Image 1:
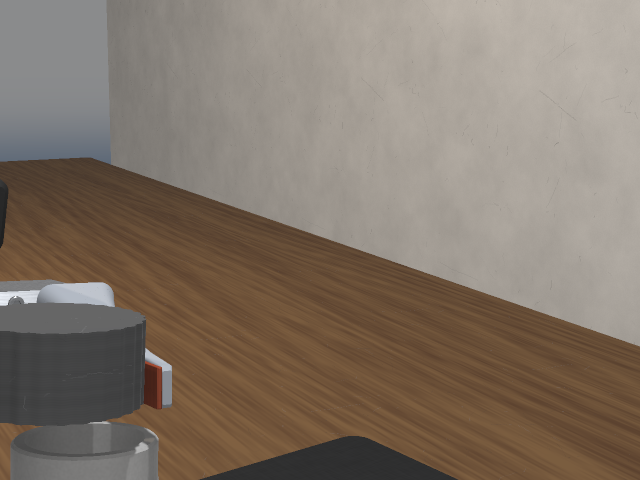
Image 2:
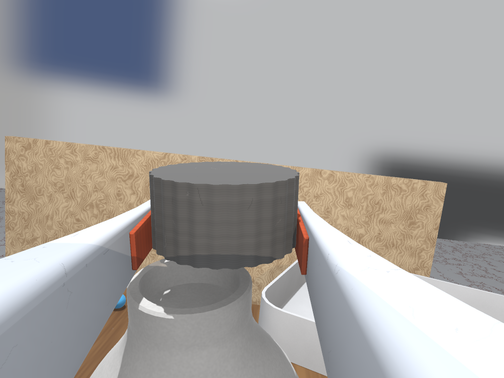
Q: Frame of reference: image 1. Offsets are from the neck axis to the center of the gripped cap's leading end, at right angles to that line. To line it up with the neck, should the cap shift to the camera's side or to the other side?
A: the other side
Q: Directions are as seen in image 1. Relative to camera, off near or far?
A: Near
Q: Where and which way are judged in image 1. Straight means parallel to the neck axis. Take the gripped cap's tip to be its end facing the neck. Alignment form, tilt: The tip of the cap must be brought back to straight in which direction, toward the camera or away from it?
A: The tip must be brought back 2.0° toward the camera.
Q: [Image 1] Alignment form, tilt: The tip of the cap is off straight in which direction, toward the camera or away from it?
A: The tip is off straight by 2.0° away from the camera.
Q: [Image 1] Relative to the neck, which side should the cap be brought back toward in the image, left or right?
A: Right
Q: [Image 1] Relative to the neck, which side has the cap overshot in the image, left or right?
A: Left
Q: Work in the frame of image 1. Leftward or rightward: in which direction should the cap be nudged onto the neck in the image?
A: Rightward
